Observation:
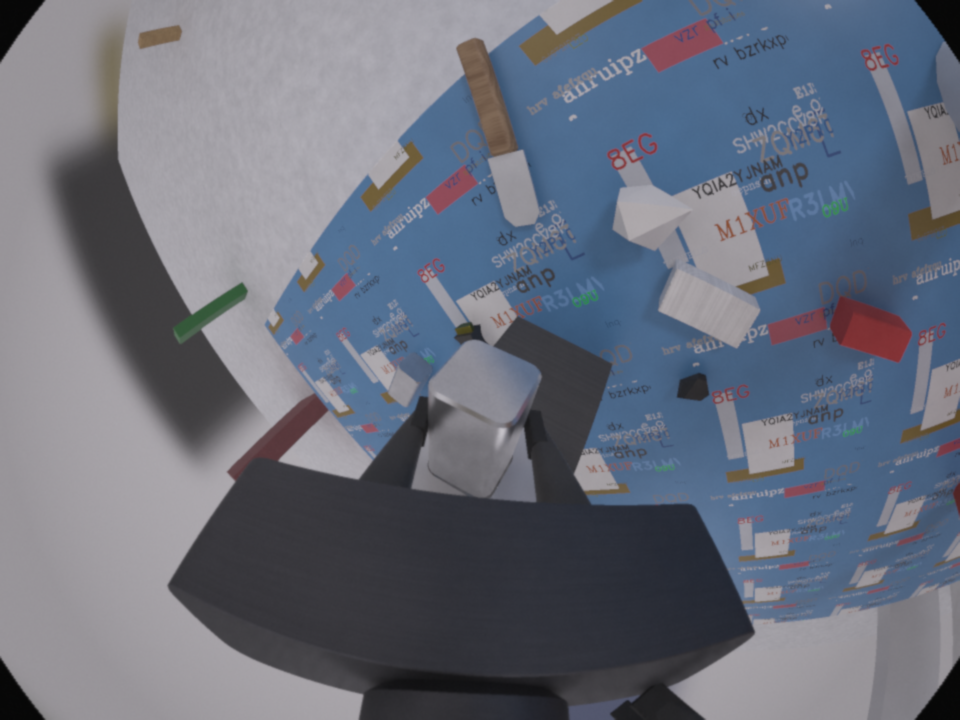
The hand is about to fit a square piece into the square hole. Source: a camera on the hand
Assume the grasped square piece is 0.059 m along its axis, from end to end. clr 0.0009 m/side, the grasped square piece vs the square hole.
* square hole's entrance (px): [471, 460]
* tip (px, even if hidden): [471, 459]
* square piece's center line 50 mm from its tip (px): [484, 394]
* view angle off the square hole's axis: 29°
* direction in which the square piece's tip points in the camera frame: [-0.12, 0.70, 0.70]
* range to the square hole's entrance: 17.2 cm
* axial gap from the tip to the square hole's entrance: 0.0018 m
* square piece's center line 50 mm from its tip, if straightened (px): [493, 396]
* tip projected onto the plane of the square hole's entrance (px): [470, 461]
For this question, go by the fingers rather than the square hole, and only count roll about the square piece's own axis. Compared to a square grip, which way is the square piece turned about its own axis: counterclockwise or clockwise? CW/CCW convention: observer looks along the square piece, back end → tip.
clockwise
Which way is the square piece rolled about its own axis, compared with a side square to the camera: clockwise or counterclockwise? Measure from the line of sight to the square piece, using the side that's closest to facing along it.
clockwise
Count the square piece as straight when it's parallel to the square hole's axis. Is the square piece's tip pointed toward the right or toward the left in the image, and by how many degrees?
Toward the right, 4°
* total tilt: 4°
